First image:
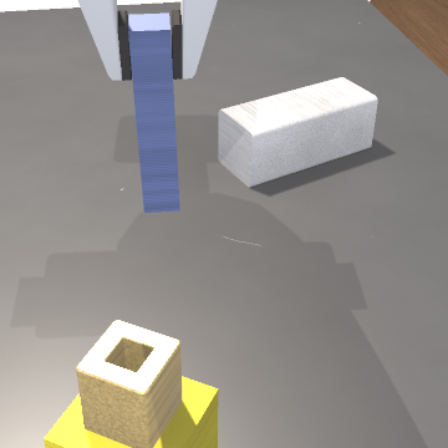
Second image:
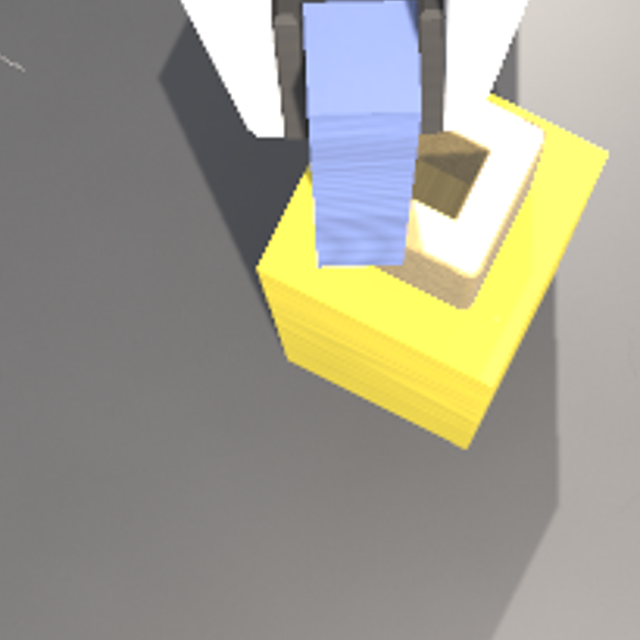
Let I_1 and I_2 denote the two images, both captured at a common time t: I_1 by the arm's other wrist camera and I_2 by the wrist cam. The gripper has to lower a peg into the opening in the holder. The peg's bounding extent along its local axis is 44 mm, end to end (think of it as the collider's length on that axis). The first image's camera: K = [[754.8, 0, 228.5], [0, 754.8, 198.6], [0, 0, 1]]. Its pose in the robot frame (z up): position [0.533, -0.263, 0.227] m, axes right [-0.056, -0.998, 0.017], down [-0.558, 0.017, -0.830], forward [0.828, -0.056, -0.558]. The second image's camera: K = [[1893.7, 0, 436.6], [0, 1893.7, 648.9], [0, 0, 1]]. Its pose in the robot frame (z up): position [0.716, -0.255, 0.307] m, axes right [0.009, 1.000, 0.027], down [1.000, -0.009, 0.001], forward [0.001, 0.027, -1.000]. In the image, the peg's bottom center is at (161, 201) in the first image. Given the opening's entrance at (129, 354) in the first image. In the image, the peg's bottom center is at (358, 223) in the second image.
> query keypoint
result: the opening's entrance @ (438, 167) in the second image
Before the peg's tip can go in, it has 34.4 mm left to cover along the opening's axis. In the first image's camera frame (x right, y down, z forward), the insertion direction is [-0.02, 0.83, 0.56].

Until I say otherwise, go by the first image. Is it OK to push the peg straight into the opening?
No. Tilt the peg's top 3° farther from the camera, pivoting on its bottom. Twist it 29° clockwise, as seen from its top. Move the peg 10 mm left and 13 mm closer to the camera. Then slide it straight in.
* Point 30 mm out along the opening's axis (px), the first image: (121, 255)
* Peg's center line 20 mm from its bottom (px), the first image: (156, 126)
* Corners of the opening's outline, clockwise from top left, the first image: (123, 337), (154, 347), (136, 371), (104, 360)
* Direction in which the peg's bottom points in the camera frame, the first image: [0.00, 0.80, 0.60]
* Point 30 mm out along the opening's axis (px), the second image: (446, 88)
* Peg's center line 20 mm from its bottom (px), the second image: (359, 158)
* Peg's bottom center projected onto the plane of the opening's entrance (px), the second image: (362, 292)
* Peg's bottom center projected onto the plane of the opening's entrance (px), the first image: (166, 313)
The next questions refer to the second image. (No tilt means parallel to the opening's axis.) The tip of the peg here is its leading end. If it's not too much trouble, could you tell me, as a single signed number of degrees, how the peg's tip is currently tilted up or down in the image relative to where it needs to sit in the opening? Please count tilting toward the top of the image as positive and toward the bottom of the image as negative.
-3°
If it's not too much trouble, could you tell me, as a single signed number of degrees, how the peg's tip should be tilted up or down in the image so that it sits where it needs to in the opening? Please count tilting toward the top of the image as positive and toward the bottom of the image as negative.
+3°
